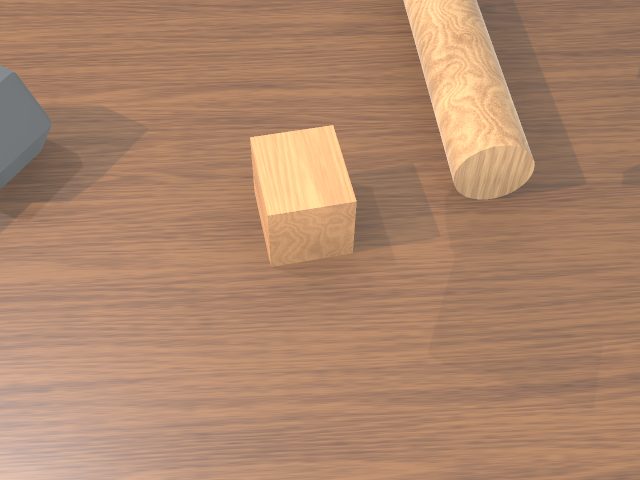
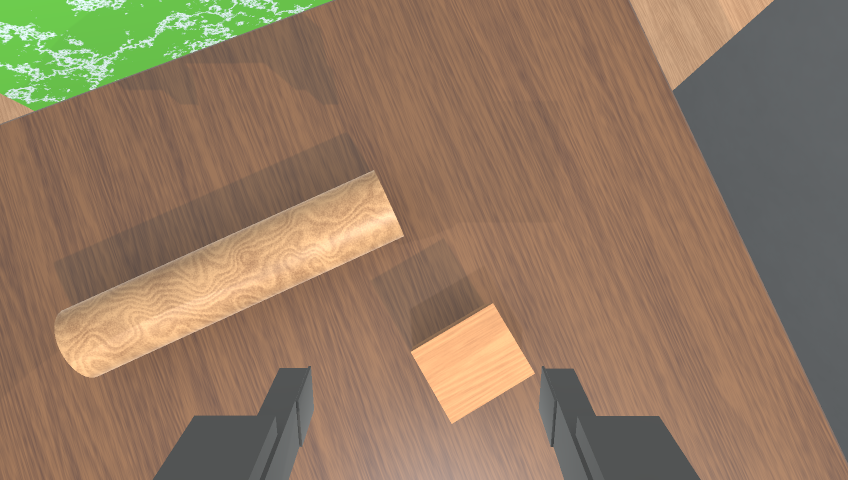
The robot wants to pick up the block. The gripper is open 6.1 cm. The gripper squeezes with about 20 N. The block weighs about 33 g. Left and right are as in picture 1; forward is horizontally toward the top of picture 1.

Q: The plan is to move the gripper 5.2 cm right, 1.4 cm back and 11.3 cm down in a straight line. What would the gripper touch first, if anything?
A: The rod
